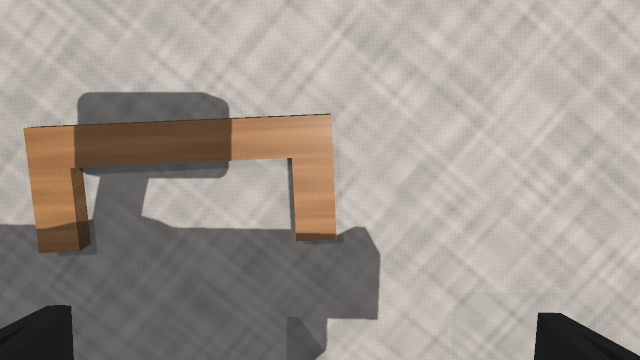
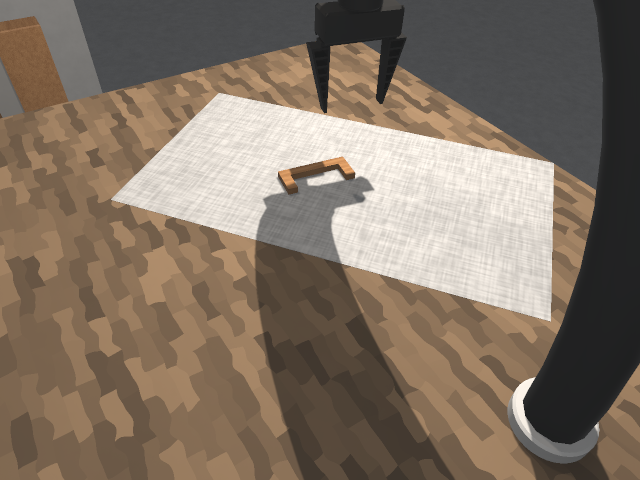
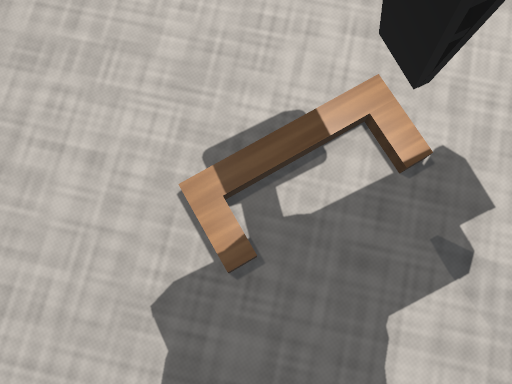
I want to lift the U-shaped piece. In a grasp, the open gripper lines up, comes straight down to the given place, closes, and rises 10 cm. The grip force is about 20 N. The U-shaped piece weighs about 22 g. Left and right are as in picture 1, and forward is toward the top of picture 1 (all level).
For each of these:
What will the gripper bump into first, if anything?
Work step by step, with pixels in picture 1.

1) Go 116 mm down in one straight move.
Path of the gripper's tip: [305, 350] to [308, 215]
Height above the table: 134 mm to 18 mm
Nothing is in the way.
Answer: Nothing
